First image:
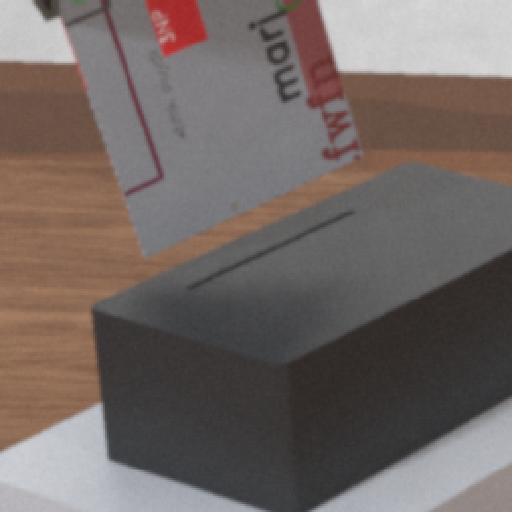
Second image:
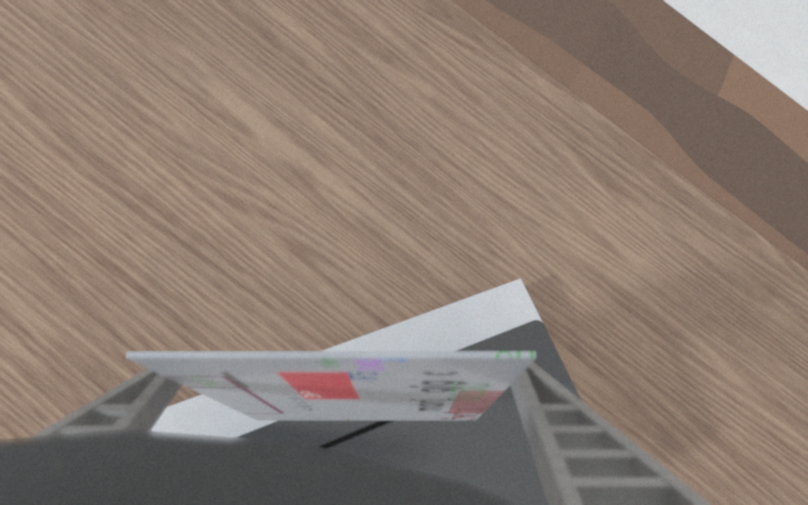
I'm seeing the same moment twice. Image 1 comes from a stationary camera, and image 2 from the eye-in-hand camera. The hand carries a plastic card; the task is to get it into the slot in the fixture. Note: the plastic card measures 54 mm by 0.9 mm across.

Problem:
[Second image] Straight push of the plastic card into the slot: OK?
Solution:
Not yet. Tilt the plastic card's back end 14° to the right and 5° toward the top of the picture, pivoting on its tip. Roll it 24° anticlockwise, as seen from its back end. Move the plastic card 0.0031 m to the right. Then push it straight in.
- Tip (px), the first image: (255, 206)
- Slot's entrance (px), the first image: (272, 248)
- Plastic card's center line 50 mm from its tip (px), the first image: (192, 7)
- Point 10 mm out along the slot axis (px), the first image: (269, 206)
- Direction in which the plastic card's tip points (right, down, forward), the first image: [0.13, 0.77, 0.63]
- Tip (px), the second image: (366, 418)
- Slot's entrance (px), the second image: (370, 427)
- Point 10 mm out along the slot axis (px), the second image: (378, 420)
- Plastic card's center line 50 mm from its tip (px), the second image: (351, 391)
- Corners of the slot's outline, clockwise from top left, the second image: (273, 464), (455, 389), (457, 393), (275, 470)
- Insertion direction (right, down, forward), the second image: [-0.24, 0.38, 0.89]
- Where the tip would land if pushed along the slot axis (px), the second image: (358, 425)
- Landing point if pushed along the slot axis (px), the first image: (259, 250)
